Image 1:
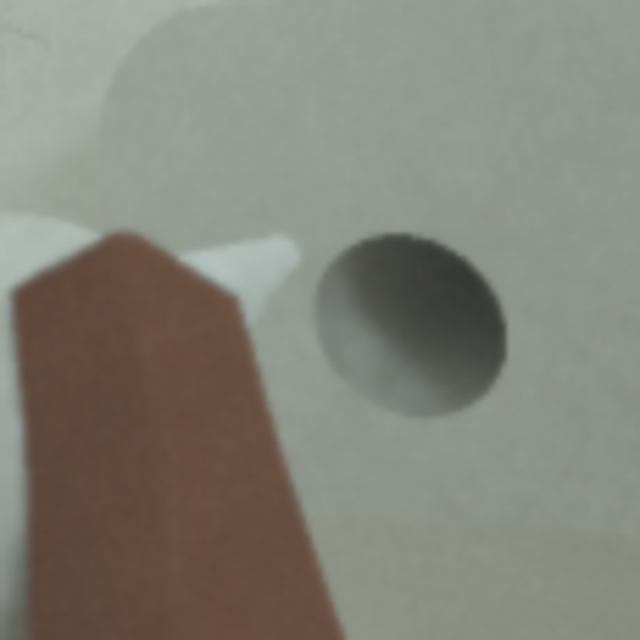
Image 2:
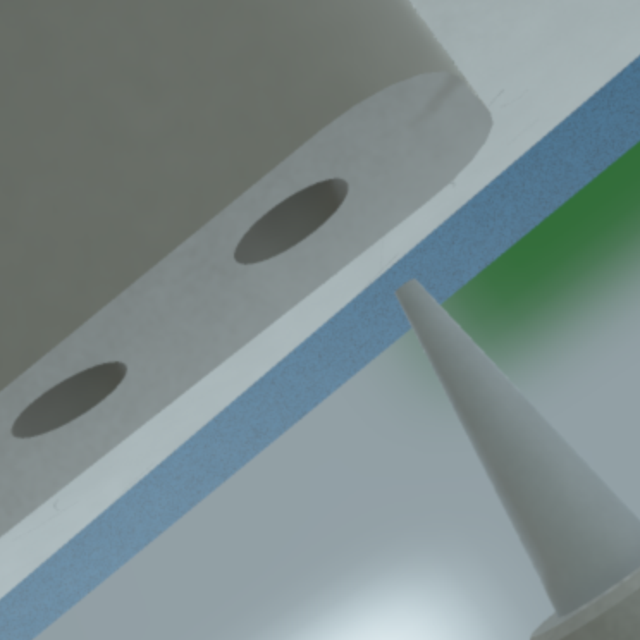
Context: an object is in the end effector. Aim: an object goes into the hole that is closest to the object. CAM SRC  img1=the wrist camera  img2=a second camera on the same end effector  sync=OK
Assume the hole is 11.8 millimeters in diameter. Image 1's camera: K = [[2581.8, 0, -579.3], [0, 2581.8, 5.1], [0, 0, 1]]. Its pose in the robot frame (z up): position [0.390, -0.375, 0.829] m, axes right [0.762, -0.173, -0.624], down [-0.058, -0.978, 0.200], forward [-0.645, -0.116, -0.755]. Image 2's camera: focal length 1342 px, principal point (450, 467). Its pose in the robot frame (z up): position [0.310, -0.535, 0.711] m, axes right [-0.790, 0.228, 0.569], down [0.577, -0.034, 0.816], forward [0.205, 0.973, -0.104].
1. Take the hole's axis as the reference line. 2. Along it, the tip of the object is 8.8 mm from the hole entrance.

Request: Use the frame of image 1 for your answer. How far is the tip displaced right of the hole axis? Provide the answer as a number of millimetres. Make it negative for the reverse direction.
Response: -5
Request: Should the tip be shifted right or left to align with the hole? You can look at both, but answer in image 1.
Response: Right
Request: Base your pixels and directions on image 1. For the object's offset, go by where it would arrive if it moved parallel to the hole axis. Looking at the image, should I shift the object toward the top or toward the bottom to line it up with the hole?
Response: Shift it toward the bottom of the image.
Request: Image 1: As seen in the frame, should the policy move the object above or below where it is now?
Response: Below
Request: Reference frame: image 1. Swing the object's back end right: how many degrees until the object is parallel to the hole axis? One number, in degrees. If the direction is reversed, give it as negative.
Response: 0
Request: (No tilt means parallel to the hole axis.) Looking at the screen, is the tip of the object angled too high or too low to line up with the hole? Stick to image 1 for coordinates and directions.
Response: Too low
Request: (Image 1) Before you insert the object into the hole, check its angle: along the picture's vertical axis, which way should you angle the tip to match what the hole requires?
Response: Up
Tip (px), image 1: (280, 255)
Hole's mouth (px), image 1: (408, 326)
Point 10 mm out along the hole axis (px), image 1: (351, 376)
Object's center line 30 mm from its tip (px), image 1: (65, 386)
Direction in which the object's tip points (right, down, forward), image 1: [0.62, -0.15, 0.77]
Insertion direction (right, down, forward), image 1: [0.62, -0.20, 0.76]
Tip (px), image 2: (405, 286)
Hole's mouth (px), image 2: (292, 222)
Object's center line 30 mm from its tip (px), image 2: (596, 559)
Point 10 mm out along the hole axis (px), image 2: (356, 315)
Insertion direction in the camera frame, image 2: [-0.57, -0.82, 0.10]
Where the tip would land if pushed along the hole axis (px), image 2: (350, 208)
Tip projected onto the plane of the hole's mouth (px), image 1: (333, 216)
